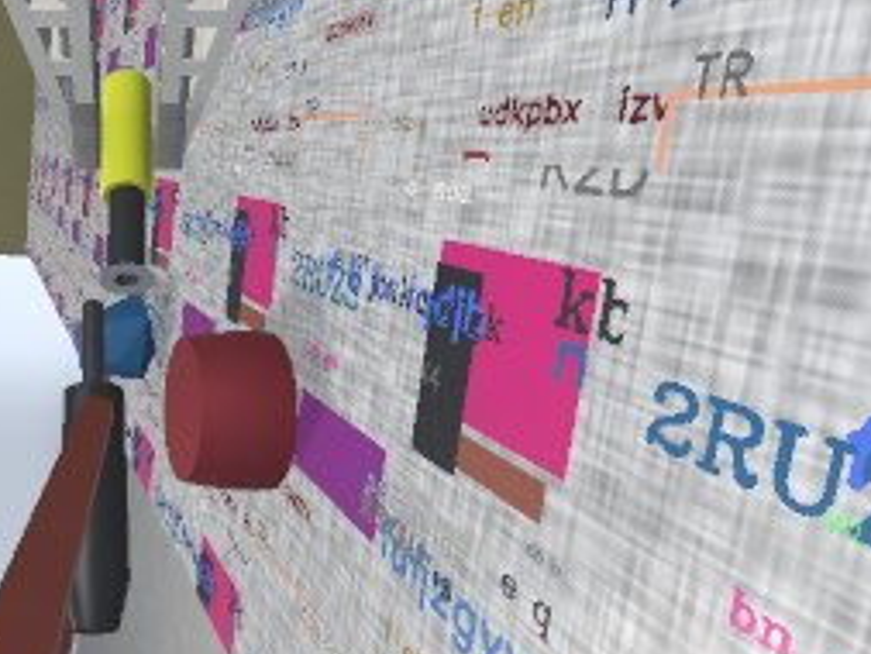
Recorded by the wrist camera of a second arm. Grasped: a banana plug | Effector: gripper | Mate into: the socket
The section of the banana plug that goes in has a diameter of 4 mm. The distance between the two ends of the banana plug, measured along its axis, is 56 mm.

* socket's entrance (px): x=127, y=279
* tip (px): x=93, y=303
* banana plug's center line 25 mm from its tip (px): x=94, y=431
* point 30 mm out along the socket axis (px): x=127, y=436
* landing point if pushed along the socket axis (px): x=93, y=291

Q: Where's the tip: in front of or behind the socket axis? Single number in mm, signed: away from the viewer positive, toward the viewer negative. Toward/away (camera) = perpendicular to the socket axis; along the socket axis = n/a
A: 4

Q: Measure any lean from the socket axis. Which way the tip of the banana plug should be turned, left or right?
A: It should be turned to the right.

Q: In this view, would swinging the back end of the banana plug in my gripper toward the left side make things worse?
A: No

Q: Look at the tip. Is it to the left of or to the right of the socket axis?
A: left
